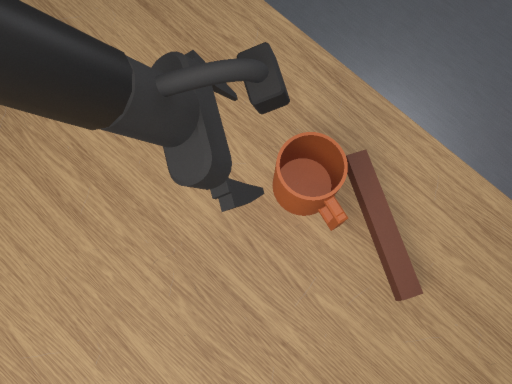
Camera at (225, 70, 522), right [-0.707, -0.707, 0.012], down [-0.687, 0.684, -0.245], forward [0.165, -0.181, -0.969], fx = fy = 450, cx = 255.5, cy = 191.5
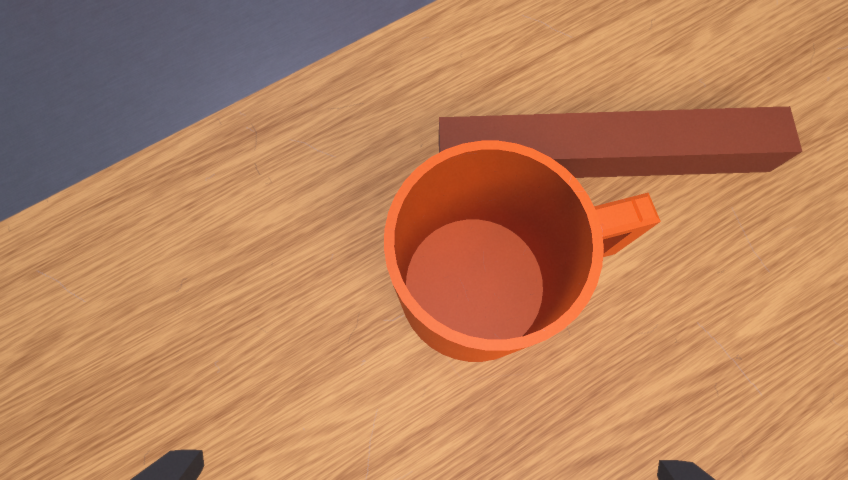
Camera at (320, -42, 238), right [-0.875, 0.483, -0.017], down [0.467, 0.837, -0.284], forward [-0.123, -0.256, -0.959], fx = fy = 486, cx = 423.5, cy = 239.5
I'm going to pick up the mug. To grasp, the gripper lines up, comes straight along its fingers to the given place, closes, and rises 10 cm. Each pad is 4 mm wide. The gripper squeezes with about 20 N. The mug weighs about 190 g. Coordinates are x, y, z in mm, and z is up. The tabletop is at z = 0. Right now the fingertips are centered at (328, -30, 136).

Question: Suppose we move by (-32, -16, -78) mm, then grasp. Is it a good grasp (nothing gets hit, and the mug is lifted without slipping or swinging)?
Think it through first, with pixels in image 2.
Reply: Open fingertips: (365, 338) and (607, 342)
Their height above the table: 57 mm
Way in: clear.
The fingers overlap it by 13 mm from their tips.
They meet a corner or a slope.
That's too steep for friction to hold.
Answer: No
